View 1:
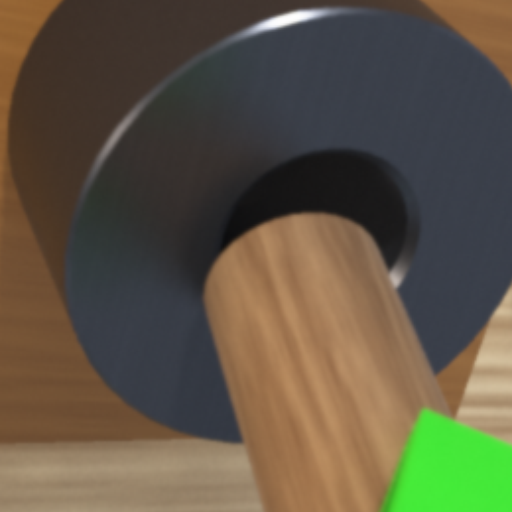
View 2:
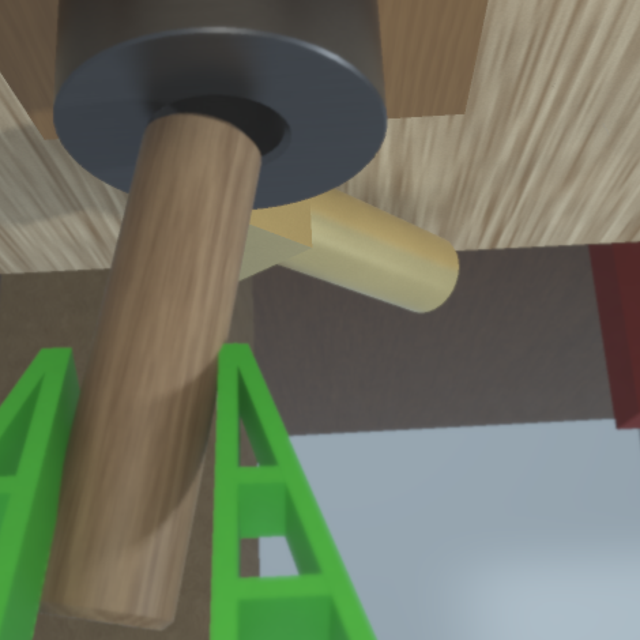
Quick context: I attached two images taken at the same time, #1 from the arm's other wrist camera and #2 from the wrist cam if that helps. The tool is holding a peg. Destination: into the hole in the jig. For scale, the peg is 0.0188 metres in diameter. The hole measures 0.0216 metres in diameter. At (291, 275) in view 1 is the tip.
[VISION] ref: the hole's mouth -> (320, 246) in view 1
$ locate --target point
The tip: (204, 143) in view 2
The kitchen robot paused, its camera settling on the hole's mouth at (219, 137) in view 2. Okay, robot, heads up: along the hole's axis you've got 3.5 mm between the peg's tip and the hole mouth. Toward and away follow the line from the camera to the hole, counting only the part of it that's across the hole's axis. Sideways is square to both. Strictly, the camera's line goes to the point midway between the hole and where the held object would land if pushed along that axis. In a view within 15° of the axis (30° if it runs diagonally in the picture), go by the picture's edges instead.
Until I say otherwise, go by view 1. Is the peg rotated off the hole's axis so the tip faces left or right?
right
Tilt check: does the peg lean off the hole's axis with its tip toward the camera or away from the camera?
toward
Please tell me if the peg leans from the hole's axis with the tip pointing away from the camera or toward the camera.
toward
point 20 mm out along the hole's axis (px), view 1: (391, 343)
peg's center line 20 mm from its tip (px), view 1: (340, 409)
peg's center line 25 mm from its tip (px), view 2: (173, 286)
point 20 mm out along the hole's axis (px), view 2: (221, 248)
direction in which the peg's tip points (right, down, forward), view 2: [0.14, -0.93, 0.33]
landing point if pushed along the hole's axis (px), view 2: (204, 123)
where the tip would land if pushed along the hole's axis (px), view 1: (280, 259)
